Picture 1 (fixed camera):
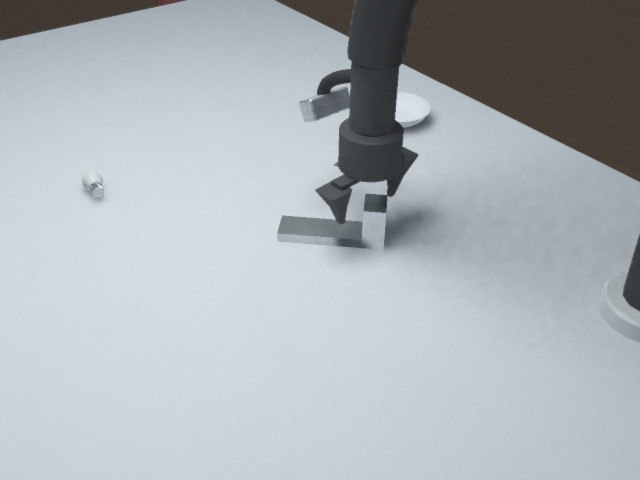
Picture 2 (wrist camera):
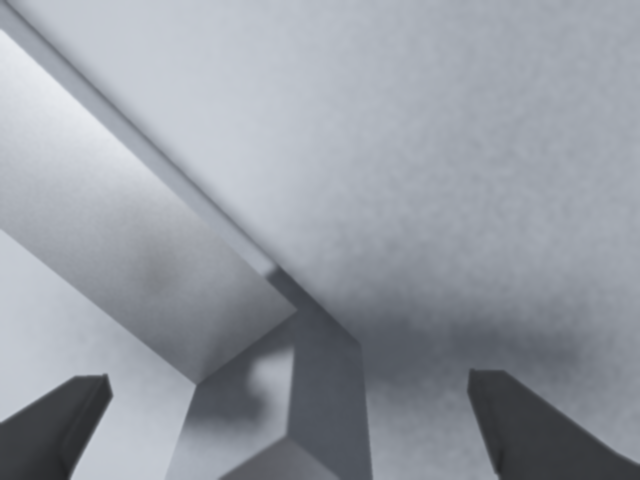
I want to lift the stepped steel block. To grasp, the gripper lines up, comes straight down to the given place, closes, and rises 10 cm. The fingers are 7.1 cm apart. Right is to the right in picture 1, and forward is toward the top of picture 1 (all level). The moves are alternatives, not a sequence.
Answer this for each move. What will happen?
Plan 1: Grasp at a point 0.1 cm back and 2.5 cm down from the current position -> A finger hits the stepped steel block on the way in.
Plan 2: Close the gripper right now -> It slips out as the fingers close.
